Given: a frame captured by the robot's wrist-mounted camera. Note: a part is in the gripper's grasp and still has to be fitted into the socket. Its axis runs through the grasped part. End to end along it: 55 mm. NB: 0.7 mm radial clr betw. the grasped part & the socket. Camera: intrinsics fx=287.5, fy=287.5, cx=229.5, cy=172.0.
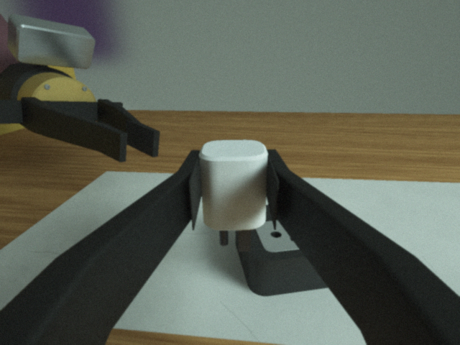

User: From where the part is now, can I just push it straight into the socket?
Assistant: Not yet. Turn the part 10° counterclockwise, as seen from its top. Move the part 28.8 mm right and 22.3 mm to the far side. Then guide it straight in.
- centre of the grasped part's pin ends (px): x=234, y=243
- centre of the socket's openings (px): x=285, y=233
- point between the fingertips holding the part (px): x=233, y=169
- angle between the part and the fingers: 90°
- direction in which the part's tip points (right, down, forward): [0.02, 0.92, 0.38]
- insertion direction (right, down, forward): [0.01, 0.92, 0.38]
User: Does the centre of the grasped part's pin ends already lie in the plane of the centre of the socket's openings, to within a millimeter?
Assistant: no
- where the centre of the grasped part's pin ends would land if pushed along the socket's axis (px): x=234, y=253
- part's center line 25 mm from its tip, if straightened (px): x=234, y=203
